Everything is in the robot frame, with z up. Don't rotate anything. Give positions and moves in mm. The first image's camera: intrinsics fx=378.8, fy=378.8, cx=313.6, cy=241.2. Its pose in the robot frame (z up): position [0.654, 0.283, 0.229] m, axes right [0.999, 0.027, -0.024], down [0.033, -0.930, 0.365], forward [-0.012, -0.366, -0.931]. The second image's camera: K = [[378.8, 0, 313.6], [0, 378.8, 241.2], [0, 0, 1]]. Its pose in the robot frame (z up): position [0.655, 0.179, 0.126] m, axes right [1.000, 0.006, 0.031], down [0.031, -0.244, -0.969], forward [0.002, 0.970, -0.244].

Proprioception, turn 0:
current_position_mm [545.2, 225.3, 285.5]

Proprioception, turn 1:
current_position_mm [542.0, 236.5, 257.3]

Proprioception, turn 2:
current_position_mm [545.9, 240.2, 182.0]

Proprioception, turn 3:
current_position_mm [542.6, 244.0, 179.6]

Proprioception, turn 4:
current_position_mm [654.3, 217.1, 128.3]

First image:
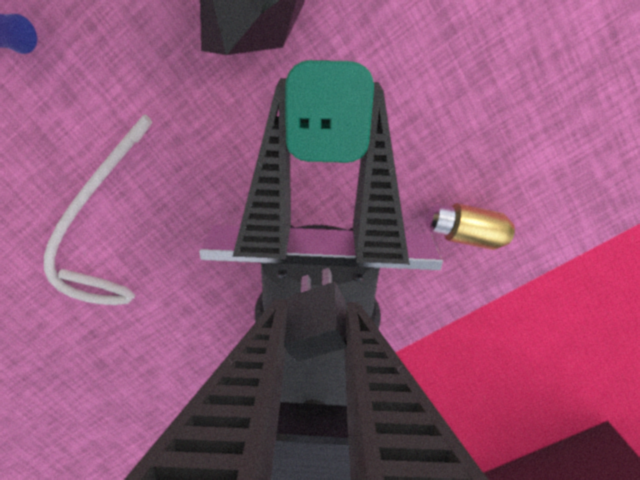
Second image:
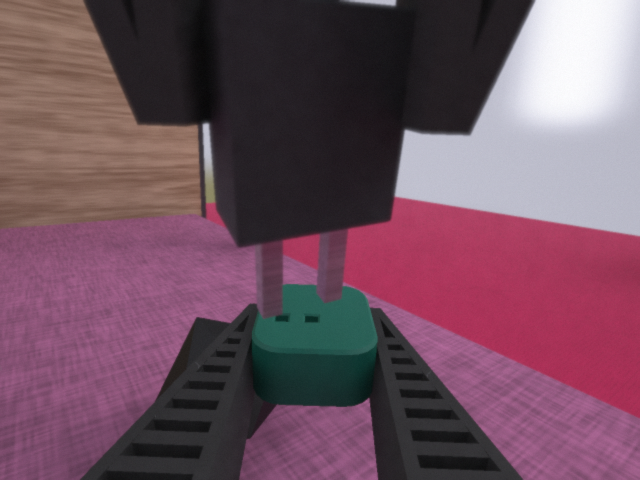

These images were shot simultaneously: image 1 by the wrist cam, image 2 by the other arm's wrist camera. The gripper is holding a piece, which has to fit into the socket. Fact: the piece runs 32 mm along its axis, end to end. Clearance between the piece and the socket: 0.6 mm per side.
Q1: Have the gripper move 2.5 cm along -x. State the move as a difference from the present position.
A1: [-25.0, 0.0, 0.0]
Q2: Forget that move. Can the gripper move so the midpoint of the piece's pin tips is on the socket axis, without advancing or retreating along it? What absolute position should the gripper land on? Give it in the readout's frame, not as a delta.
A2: [651.8, 263.9, 132.7]
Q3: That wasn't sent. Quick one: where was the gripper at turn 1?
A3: [542.0, 236.5, 257.3]
